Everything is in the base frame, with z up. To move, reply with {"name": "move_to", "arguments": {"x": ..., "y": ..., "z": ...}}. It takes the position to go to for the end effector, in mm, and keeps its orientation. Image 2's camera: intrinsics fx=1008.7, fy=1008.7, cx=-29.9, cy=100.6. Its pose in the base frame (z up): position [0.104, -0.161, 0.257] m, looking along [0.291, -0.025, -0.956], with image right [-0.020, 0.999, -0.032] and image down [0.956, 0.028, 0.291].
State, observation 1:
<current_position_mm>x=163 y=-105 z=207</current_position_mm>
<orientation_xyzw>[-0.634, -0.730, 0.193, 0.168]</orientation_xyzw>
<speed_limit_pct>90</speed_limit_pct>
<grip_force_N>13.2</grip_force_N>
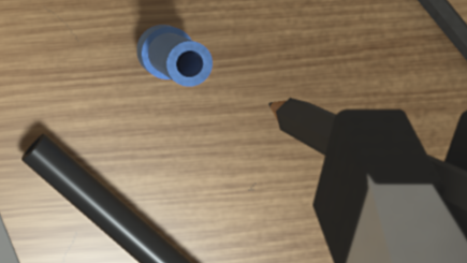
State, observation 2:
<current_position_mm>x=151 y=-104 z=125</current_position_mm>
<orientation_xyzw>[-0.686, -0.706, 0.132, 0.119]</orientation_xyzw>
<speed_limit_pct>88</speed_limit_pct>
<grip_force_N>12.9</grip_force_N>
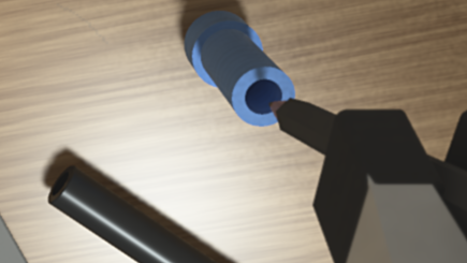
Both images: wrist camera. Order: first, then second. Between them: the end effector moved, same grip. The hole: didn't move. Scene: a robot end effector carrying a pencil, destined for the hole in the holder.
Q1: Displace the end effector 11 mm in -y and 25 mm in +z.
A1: {"name": "move_to", "arguments": {"x": 151, "y": -115, "z": 150}}

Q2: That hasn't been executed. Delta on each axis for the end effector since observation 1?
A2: x=-12 y=1 z=-82
